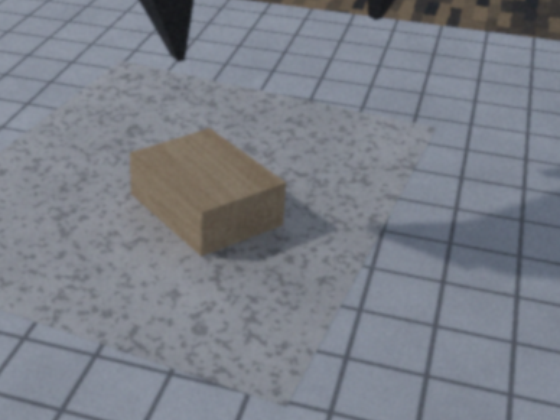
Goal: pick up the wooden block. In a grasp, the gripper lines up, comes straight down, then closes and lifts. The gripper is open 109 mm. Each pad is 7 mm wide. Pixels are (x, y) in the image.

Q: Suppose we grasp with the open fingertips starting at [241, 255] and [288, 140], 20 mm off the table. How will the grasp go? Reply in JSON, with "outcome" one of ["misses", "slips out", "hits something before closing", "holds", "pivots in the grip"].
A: {"outcome": "slips out"}
